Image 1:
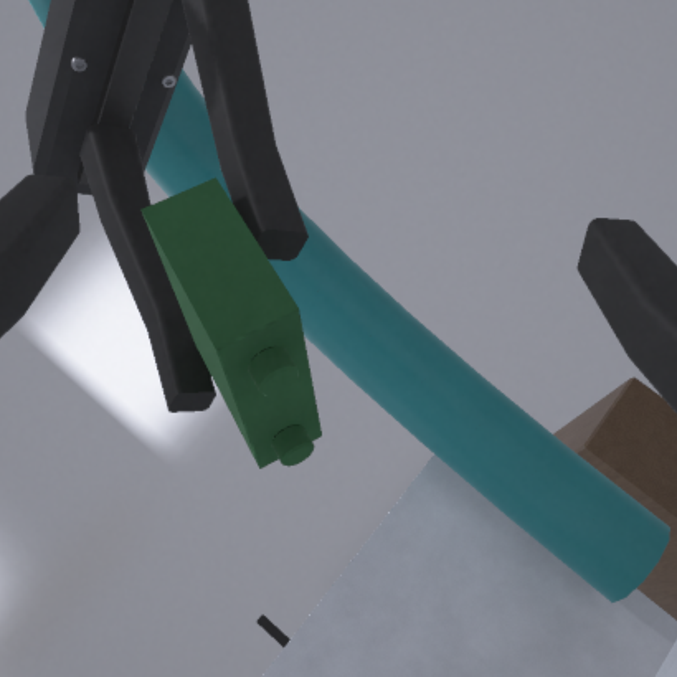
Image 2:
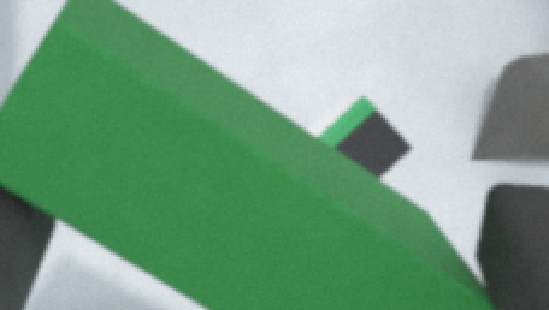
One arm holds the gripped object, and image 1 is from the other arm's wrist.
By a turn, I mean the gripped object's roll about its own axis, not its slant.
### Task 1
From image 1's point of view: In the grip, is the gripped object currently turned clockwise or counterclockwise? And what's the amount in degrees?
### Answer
counterclockwise, 30°
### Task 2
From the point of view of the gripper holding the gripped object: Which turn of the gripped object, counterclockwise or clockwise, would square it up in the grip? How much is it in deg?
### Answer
counterclockwise, 30°
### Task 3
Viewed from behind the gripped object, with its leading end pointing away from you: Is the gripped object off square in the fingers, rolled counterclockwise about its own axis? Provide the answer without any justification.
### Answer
no
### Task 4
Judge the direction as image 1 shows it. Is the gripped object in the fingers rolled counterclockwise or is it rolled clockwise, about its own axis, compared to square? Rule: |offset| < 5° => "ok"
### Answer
counterclockwise
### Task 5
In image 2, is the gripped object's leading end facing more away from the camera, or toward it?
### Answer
away
